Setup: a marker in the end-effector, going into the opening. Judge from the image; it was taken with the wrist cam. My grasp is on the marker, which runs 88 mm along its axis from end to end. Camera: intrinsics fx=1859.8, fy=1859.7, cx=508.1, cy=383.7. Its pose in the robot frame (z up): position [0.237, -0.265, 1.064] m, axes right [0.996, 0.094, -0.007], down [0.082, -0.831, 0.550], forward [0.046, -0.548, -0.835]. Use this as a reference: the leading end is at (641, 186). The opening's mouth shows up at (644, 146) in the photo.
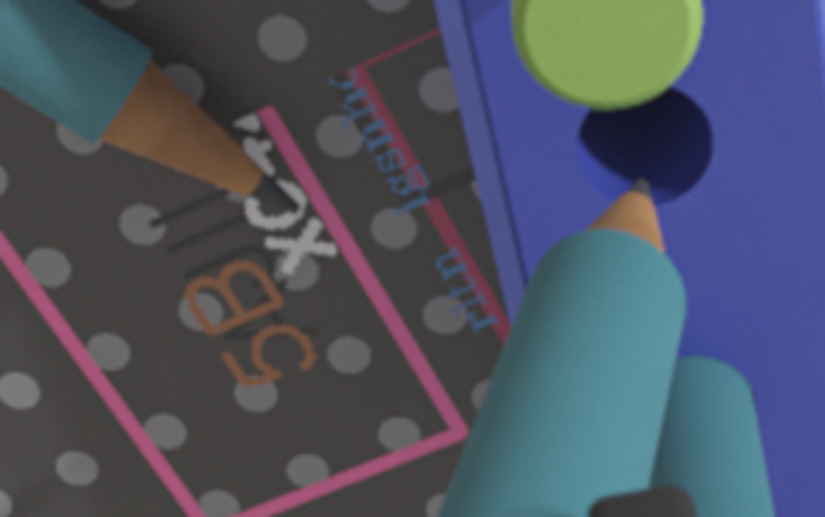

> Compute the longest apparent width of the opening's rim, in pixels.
138 px
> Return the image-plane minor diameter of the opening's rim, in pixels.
123 px
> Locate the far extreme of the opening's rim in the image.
(651, 206)
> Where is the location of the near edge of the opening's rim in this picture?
(637, 83)
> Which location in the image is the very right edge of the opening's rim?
(713, 137)
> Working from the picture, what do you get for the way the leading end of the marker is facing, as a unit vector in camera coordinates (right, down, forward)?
[0.18, -0.47, 0.86]
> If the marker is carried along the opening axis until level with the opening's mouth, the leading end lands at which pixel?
(636, 146)
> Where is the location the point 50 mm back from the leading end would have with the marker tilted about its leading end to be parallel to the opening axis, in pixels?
(672, 462)
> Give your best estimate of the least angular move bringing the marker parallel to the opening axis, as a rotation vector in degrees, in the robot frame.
[4, 10, 0]
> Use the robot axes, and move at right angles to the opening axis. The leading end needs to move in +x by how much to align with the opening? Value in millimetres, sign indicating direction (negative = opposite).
+0.9
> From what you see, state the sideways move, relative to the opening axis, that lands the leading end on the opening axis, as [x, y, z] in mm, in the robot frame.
[0.9, 0.2, 0.0]
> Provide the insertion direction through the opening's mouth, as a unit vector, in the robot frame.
[0.00, 0.00, -1.00]
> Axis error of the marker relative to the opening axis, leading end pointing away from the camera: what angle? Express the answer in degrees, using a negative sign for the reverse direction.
+6
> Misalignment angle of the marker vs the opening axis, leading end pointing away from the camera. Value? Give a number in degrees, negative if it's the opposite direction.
+6
